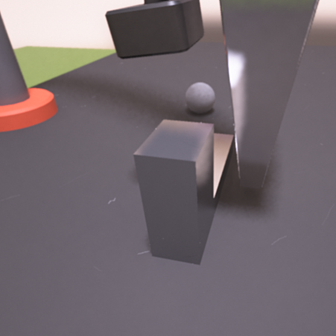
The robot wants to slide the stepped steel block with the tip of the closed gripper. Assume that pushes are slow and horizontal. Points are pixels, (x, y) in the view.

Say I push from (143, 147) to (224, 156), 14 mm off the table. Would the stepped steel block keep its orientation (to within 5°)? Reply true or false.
false

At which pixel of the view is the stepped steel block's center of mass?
(193, 181)

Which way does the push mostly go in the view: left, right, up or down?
right
